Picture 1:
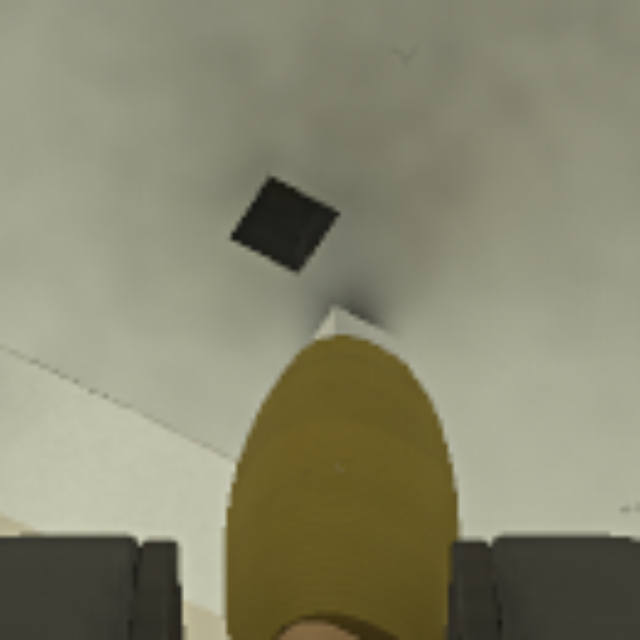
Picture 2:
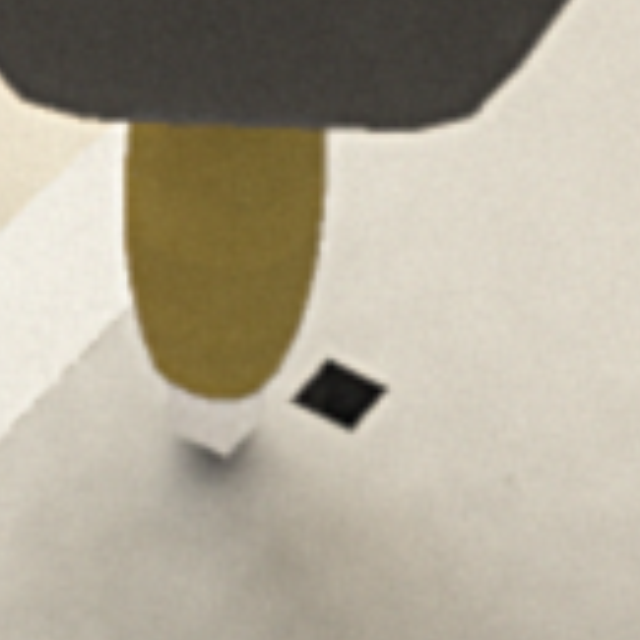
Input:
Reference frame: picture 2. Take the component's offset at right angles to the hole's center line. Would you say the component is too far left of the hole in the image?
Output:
Yes
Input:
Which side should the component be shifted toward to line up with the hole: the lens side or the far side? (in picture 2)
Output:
the far side
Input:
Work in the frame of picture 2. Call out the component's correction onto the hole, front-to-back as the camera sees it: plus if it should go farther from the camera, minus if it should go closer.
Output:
+3.8 mm
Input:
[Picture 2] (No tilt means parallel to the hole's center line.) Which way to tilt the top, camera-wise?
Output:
Toward the camera.
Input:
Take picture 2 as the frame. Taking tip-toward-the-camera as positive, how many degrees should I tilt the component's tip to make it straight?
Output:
-2 degrees
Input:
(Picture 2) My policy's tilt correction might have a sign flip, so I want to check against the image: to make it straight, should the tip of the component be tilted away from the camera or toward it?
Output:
The tip should be tilted away from the camera.
